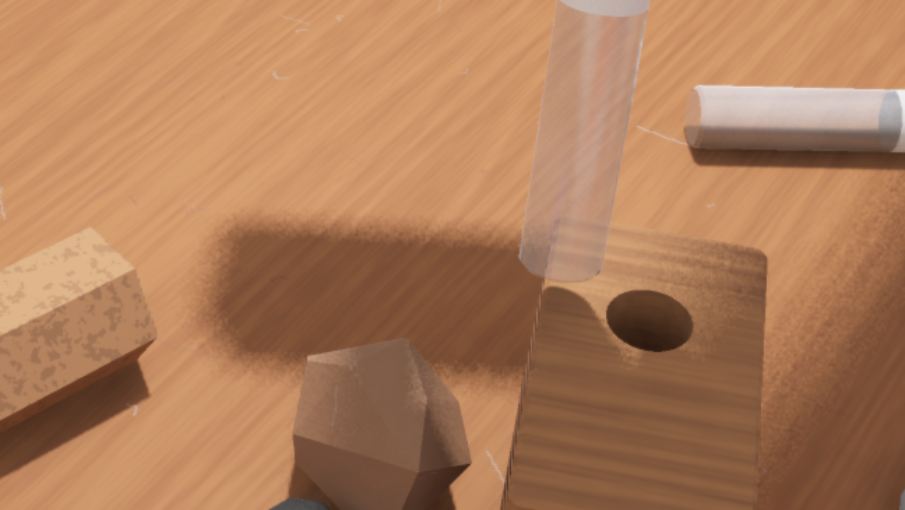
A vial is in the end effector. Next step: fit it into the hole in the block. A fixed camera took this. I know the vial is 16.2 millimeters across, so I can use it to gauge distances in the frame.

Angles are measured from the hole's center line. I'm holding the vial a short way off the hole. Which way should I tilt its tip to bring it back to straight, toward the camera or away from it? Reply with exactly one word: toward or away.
away

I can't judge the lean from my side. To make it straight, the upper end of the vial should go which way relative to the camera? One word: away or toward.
toward

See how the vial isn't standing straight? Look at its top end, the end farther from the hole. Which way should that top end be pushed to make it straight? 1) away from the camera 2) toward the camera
2

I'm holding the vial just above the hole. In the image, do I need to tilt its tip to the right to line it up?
No

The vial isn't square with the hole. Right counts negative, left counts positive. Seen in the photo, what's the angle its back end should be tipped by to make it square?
-3°

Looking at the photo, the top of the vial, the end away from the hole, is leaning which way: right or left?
left

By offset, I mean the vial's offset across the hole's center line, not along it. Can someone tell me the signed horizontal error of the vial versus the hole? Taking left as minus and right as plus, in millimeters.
-19.2 mm

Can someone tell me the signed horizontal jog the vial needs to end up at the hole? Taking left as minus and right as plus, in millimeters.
+19.2 mm

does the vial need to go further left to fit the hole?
no
